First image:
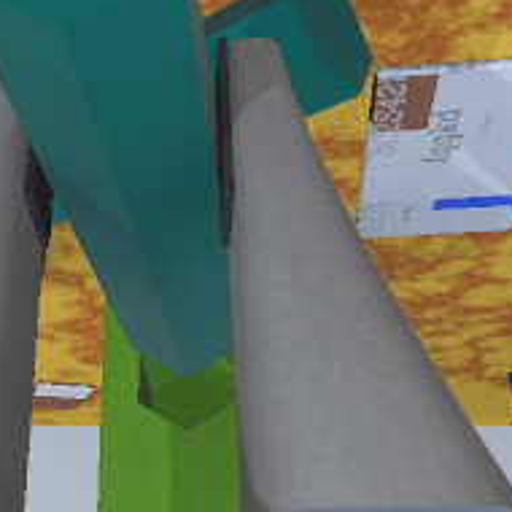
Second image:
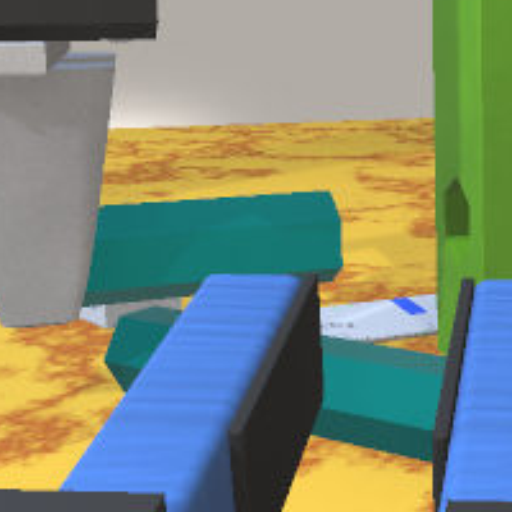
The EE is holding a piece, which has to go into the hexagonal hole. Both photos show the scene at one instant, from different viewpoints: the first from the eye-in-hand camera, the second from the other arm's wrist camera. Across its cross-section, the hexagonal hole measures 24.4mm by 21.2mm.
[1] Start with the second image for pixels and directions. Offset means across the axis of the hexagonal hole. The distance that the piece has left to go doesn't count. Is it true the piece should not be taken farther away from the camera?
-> Yes

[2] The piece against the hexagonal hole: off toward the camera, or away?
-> away

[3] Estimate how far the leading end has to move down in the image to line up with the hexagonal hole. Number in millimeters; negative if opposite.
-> -1

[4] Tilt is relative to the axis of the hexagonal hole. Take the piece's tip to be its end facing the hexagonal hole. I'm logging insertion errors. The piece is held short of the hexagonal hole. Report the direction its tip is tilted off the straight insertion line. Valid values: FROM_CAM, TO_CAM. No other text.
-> FROM_CAM

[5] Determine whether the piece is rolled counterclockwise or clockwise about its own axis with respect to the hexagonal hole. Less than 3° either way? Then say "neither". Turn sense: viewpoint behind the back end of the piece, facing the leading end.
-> neither
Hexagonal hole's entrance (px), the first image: (186, 373)
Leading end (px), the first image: (186, 314)
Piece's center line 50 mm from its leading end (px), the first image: (151, 200)
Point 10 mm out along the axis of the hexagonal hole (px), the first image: (184, 359)
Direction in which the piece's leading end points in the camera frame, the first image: [0.12, 0.54, 0.83]
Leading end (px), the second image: (330, 236)
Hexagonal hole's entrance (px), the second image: (456, 221)
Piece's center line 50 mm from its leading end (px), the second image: (123, 253)
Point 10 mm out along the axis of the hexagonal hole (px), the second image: (420, 224)
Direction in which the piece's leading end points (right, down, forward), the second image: [0.90, -0.06, 0.42]
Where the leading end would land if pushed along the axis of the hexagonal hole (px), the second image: (455, 226)
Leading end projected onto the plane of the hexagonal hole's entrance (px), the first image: (194, 365)
